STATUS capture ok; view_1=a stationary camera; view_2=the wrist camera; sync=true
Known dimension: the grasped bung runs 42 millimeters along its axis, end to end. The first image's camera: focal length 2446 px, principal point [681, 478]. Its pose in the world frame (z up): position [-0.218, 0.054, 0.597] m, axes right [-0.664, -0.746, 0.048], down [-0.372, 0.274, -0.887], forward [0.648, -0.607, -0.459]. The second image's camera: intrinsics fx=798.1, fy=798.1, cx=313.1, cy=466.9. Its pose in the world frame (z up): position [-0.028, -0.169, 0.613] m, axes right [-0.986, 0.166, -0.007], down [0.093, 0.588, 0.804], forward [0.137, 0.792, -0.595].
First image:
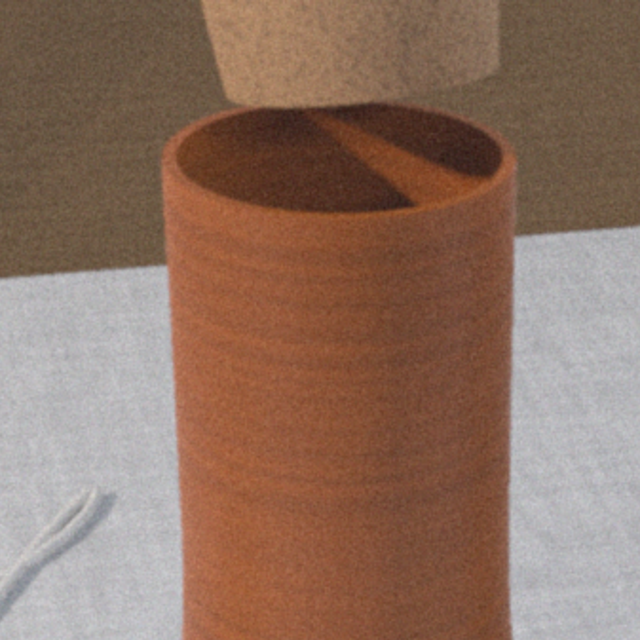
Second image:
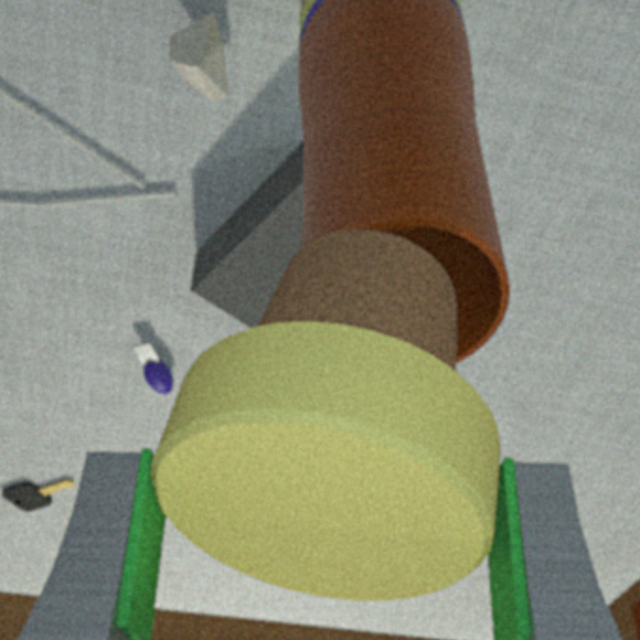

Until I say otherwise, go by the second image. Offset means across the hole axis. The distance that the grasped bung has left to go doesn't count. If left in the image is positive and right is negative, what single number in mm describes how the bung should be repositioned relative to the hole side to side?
-5.8 mm

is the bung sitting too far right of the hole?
no

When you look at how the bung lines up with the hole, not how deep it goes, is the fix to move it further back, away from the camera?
Yes

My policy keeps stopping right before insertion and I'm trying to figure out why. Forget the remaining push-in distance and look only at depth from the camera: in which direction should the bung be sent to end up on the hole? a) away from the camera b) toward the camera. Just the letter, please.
a

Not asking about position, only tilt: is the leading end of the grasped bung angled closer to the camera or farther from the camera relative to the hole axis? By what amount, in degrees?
closer, 1 degree

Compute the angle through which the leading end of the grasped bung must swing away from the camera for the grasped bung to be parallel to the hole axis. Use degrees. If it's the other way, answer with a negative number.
1

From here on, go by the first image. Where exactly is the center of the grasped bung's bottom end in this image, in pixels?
[363, 79]

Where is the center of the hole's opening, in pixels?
[340, 154]

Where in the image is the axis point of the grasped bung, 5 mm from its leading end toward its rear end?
[356, 29]

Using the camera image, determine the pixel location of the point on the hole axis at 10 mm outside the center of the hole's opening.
[339, 56]

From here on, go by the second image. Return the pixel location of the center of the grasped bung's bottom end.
[367, 300]

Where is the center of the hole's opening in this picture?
[404, 306]

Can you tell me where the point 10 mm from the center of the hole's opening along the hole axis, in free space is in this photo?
[408, 349]

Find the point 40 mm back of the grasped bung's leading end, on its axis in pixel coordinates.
[318, 515]

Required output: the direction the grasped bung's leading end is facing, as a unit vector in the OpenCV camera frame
[0.20, -0.81, 0.55]

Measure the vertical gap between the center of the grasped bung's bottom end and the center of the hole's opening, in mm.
5.0 mm

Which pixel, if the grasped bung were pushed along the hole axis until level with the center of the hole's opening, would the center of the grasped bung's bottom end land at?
[366, 279]

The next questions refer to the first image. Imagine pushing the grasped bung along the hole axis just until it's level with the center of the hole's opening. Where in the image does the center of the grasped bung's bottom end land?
[363, 125]

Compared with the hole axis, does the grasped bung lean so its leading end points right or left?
right

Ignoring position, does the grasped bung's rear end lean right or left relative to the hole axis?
left
